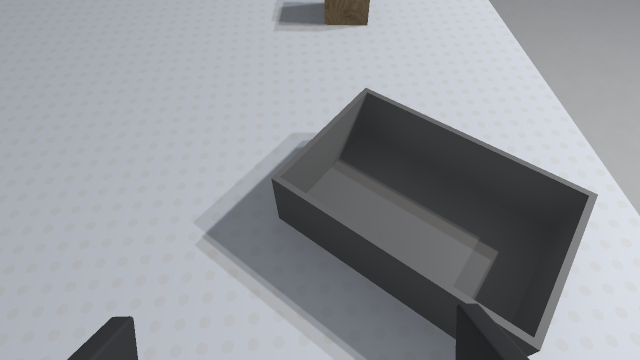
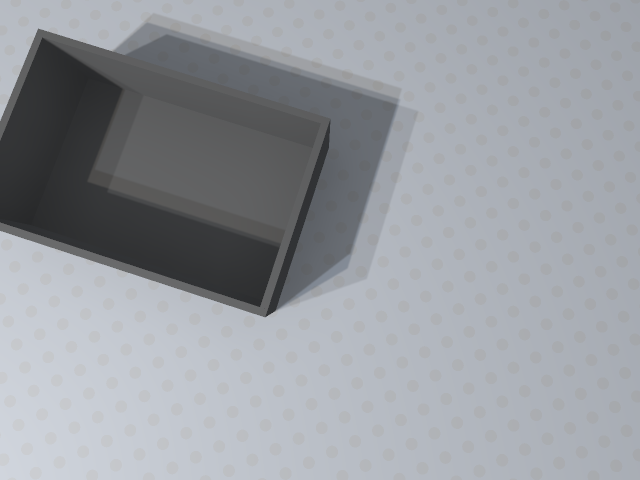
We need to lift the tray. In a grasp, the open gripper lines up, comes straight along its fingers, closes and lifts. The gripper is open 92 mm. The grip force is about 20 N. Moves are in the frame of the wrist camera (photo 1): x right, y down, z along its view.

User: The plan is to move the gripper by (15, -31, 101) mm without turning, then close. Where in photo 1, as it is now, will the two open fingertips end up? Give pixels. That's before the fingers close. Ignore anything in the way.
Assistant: (253, 210) and (415, 204)

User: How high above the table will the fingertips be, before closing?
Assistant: 53 mm

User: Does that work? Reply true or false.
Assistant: false

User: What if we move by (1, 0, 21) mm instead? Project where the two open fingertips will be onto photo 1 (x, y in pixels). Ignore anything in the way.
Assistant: (169, 319) and (434, 309)

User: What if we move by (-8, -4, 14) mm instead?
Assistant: (132, 315) and (414, 304)
